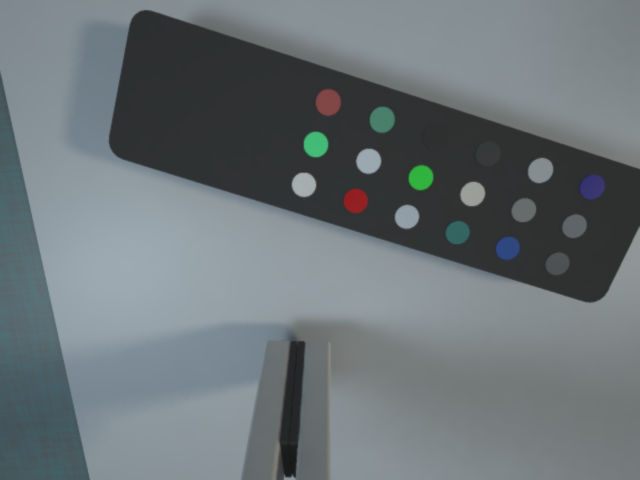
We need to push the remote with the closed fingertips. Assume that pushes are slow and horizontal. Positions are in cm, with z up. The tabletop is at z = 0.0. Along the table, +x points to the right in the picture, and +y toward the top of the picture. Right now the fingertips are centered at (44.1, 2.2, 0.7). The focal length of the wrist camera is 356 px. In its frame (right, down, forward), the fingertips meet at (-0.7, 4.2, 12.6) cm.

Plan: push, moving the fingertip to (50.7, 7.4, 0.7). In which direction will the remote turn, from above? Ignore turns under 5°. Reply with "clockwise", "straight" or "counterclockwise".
counterclockwise
